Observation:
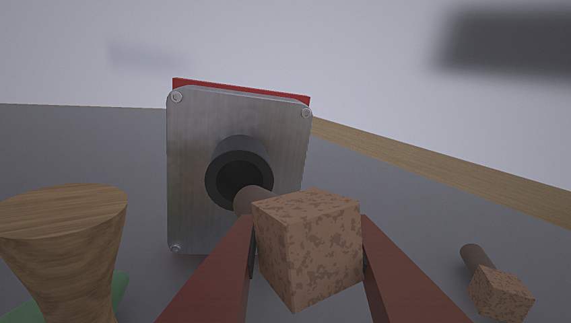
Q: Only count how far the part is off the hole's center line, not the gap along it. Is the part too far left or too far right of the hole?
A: right

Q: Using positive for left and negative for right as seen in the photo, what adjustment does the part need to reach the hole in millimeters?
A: +5 mm

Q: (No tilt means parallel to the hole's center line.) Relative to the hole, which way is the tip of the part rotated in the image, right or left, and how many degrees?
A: Left, 18 degrees

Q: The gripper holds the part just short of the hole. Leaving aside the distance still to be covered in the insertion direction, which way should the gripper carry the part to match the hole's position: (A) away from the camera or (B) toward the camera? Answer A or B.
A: B

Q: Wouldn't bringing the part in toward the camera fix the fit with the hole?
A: Yes

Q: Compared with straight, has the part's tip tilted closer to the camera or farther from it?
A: Farther from the camera.

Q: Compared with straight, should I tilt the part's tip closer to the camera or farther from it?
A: Closer to the camera.

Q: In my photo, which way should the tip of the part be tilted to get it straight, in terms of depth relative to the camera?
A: Toward the camera
